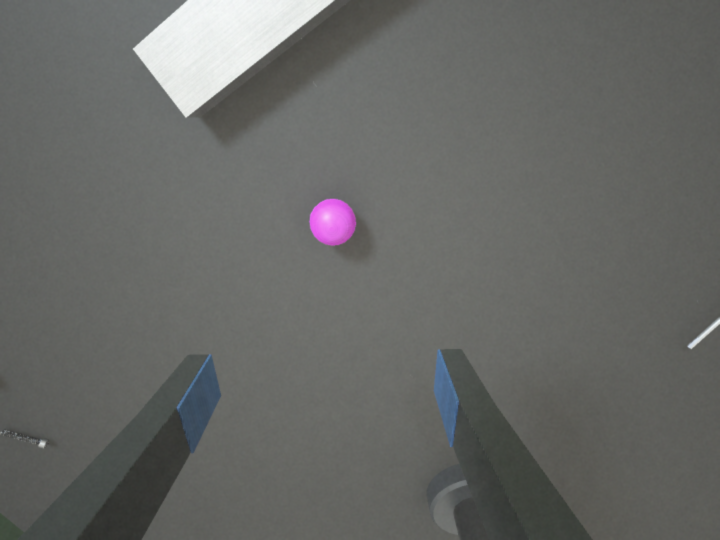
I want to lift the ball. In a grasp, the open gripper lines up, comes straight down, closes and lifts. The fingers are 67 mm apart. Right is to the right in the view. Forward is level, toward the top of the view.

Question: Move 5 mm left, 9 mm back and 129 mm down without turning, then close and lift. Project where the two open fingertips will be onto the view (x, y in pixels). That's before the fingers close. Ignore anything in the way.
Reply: (284, 252) and (384, 250)

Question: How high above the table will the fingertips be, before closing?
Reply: 17 mm

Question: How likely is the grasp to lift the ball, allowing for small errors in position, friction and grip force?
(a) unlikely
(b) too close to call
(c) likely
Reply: a

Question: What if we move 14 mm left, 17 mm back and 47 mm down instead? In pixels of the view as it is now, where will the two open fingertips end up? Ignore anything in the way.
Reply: (230, 333) and (378, 330)

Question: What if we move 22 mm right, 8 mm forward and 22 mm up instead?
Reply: (269, 413) and (550, 407)

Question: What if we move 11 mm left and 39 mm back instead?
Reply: (205, 462) and (395, 457)

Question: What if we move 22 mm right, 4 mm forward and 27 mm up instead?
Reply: (265, 441) and (557, 434)
